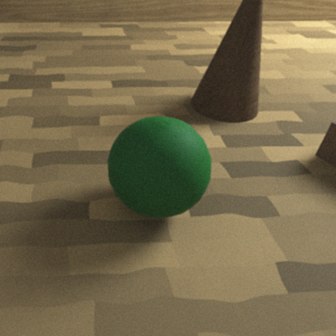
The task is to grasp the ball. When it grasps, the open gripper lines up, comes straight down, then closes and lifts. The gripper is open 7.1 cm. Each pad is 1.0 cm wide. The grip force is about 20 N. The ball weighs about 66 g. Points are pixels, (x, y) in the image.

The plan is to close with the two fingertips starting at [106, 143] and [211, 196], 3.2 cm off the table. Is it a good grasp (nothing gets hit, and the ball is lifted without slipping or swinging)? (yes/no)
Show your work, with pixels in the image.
Way in: clear.
The fingers overlap it by 2.7 cm from their tips.
Width at the pads: 5.8 cm
Once gripped, the pads press on it about 10° from head-on.
Weight: about 66 g
Center of mass: [157, 166], 0.5 cm horizontally from the middle of where it's gripped
The pads can hold that.
Answer: yes
